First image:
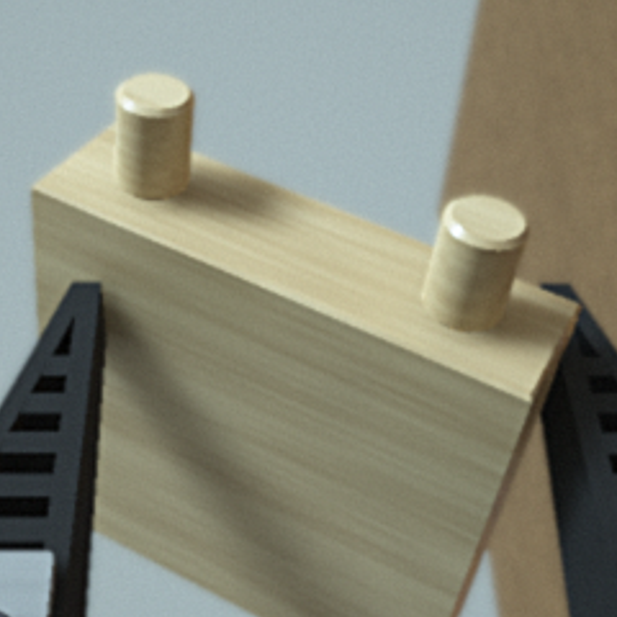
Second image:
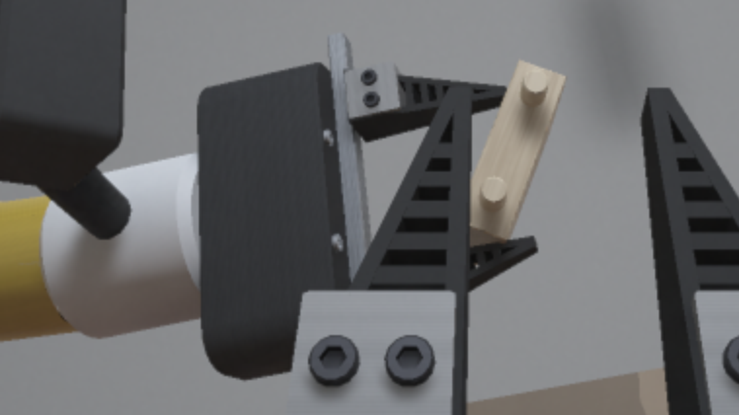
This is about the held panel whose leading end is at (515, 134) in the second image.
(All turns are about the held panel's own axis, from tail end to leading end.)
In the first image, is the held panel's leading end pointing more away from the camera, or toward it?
Toward

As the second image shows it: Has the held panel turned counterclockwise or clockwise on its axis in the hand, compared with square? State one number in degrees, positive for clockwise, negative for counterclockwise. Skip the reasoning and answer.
29
